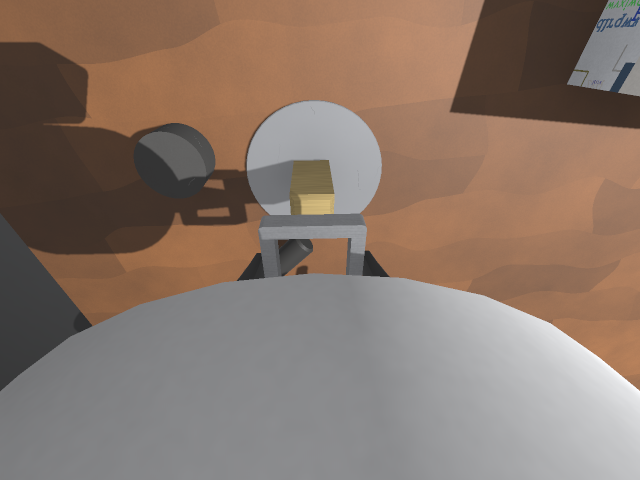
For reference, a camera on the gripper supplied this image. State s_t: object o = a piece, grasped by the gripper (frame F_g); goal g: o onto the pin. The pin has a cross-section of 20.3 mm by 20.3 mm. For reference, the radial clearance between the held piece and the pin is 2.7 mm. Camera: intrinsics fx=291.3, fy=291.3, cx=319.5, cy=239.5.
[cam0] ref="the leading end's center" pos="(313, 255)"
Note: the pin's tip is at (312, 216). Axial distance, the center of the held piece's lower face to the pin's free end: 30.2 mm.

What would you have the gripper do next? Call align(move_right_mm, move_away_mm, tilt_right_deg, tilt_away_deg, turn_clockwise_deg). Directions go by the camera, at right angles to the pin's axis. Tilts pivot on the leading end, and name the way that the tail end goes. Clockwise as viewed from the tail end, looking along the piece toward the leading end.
align(0.0, 0.2, 0, 0, 0)
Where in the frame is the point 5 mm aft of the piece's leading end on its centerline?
(313, 263)
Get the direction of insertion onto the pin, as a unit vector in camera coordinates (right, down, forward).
[-0.03, -0.56, 0.83]
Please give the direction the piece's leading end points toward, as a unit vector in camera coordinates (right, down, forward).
[-0.03, -0.56, 0.83]
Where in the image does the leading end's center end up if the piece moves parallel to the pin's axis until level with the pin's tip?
(312, 215)
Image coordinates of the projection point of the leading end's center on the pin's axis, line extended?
(313, 255)
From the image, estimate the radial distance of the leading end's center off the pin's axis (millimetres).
0.2 mm
